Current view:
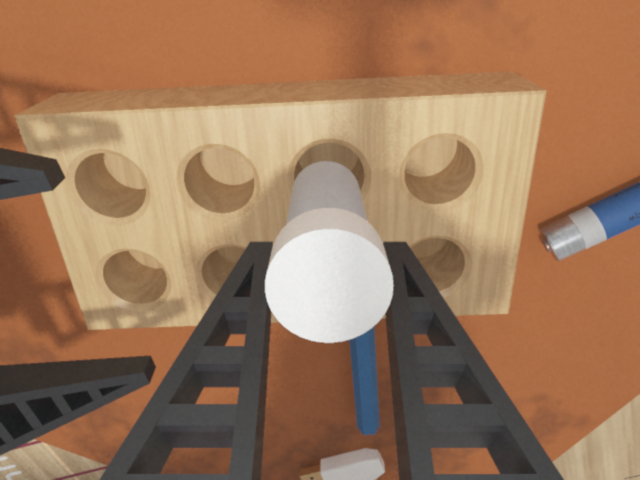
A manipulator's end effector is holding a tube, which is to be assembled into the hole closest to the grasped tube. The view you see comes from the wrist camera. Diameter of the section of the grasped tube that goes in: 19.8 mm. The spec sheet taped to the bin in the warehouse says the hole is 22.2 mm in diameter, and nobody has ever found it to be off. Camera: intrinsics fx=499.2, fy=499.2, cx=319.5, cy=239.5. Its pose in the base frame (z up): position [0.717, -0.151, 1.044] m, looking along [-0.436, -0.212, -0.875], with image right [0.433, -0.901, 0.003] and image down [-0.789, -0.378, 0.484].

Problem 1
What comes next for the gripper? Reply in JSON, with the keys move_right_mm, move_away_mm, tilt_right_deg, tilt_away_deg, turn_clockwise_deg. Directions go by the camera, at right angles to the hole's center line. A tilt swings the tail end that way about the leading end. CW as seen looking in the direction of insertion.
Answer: {"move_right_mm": 1.2, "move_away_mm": -0.3, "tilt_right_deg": 0, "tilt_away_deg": 6, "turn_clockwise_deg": 0}
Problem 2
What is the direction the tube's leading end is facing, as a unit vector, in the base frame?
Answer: [-0.10, -0.05, -0.99]
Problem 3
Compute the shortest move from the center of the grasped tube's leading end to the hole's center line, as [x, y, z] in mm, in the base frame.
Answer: [0.9, -0.9, 0.0]
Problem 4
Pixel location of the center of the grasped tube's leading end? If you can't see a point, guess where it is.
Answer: (325, 193)
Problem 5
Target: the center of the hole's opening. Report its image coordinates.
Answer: (329, 179)
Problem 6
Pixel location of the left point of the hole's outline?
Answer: (293, 180)
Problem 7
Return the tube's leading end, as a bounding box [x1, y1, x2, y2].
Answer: [295, 163, 355, 221]
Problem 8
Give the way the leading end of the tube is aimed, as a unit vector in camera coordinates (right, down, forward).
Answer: [0.00, -0.39, 0.92]
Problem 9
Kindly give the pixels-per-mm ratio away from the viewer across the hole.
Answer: 3.0
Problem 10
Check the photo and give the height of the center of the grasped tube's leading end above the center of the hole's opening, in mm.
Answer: 10
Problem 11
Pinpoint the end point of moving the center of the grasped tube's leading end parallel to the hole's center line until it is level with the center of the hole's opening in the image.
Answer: (325, 180)
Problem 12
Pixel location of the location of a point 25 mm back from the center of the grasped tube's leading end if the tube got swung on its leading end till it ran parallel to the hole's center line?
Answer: (327, 233)
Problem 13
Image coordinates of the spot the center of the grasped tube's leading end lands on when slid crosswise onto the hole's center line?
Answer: (329, 192)
